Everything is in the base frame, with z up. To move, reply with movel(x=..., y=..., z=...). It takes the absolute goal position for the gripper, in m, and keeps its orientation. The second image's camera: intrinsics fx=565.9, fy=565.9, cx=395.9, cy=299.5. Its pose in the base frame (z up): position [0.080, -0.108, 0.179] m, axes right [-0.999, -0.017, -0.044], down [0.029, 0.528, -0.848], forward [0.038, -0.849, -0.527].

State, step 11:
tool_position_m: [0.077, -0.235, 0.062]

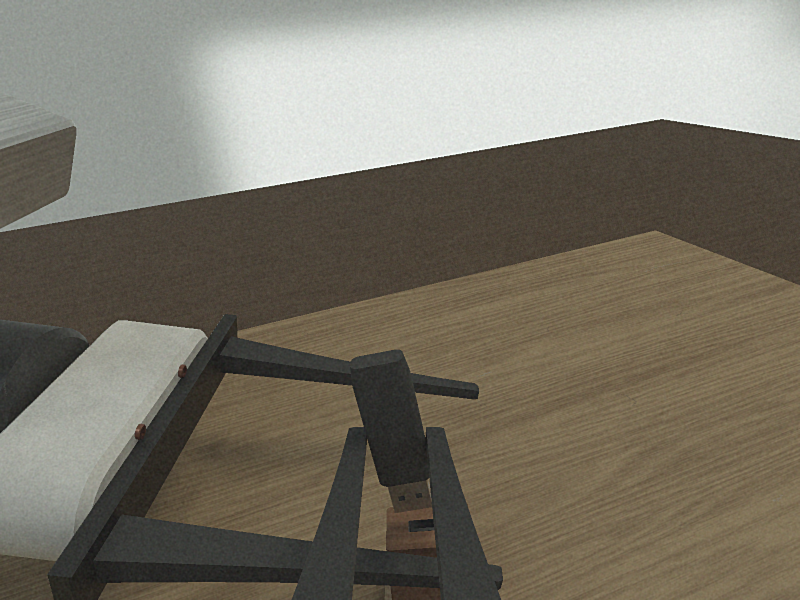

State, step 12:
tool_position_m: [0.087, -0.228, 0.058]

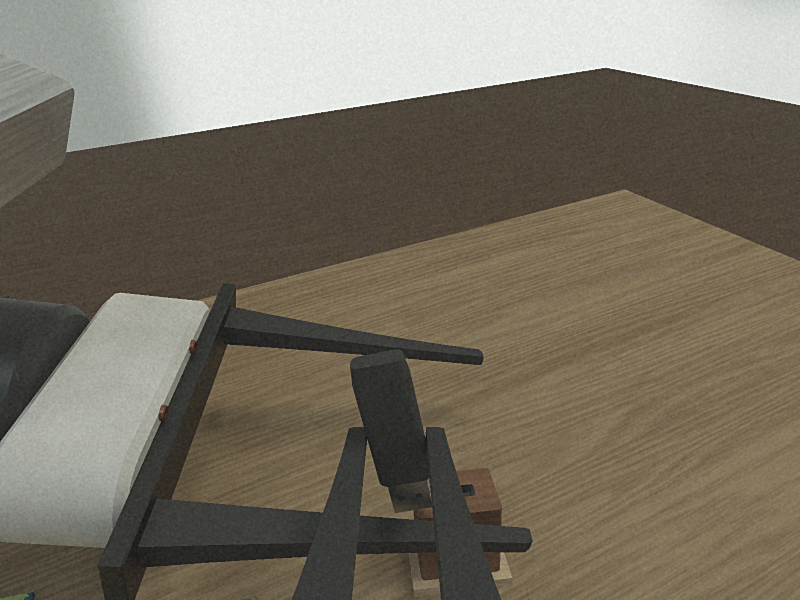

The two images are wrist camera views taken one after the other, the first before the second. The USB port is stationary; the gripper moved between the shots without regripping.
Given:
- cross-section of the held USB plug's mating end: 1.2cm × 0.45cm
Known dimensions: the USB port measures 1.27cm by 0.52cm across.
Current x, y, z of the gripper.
[0.087, -0.228, 0.058]
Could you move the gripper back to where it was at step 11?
movel(x=0.077, y=-0.235, z=0.062)
